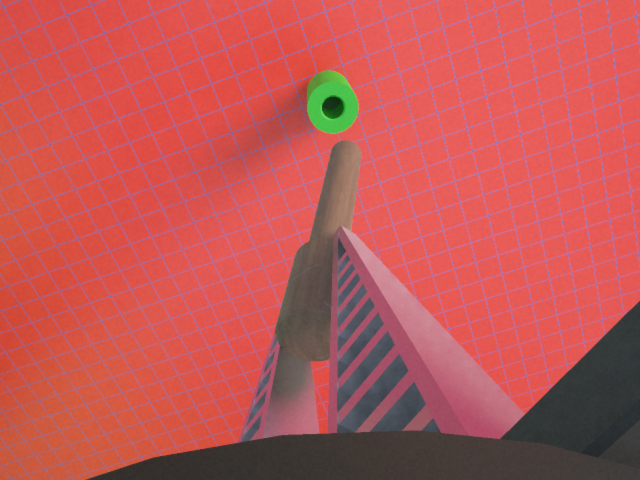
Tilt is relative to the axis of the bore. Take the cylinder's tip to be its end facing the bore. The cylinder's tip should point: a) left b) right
a
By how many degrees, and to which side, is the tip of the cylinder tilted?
9° to the right
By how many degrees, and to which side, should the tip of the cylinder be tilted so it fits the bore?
9° to the left
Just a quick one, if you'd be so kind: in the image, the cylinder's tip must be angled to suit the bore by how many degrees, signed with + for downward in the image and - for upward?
+12°
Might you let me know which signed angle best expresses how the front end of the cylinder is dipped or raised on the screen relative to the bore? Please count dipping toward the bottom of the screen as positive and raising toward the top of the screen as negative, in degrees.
-12°
